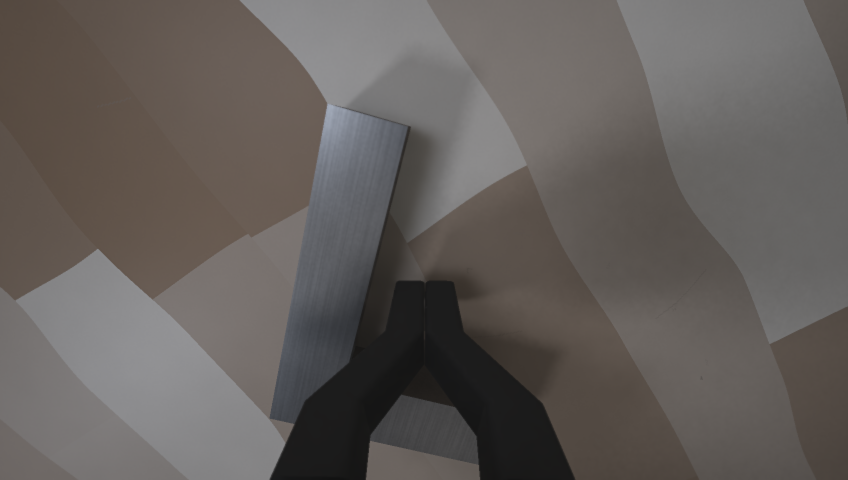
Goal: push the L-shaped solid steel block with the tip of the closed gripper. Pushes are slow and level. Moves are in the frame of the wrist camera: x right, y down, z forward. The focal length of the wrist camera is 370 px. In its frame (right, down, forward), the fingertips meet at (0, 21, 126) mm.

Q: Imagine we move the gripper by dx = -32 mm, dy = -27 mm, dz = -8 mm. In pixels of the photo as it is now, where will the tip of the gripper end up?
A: (325, 222)

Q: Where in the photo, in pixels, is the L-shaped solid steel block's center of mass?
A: (371, 327)

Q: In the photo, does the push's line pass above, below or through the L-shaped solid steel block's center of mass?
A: Above it

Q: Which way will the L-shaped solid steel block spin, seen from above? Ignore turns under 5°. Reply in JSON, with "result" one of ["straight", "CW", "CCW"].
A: {"result": "CCW"}
